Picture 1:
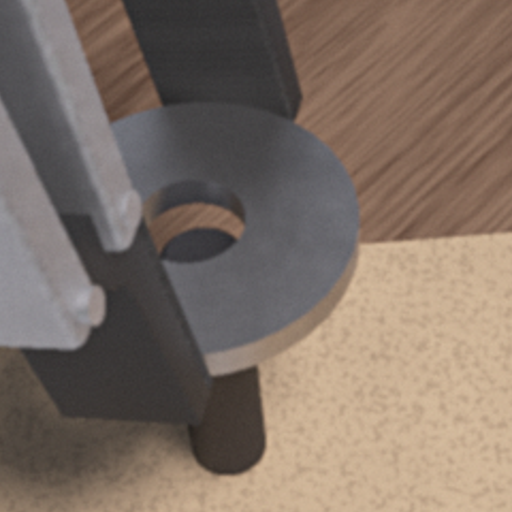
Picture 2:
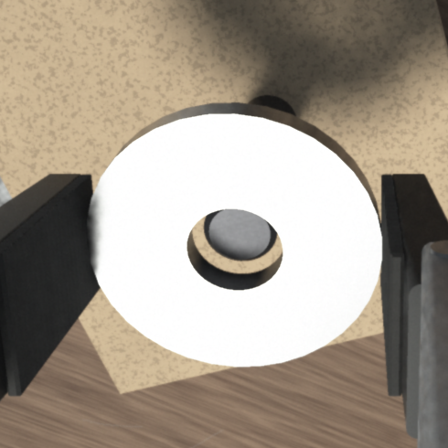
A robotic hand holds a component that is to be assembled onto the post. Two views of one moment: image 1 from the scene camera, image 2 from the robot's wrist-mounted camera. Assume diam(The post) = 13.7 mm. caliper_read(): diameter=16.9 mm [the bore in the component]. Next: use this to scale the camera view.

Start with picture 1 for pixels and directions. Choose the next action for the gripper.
It's lined up and straight, so slide it straight on.
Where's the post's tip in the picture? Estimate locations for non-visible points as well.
[200, 254]
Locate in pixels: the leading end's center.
[193, 244]
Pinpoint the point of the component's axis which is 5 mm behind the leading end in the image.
[190, 223]
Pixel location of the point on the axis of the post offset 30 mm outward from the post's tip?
[180, 116]
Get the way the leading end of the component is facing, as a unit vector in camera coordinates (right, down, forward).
[0.08, 0.65, 0.76]
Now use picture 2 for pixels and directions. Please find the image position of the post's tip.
[239, 233]
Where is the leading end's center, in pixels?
[239, 234]
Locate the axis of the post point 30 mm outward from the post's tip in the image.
[212, 338]
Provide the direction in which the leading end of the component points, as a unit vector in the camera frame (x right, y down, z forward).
[0.00, -0.44, 0.90]
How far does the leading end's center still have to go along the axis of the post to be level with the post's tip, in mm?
2 mm
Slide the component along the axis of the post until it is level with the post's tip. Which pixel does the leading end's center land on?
[240, 228]
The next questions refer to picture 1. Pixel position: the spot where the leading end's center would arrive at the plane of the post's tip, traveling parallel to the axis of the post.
[195, 252]
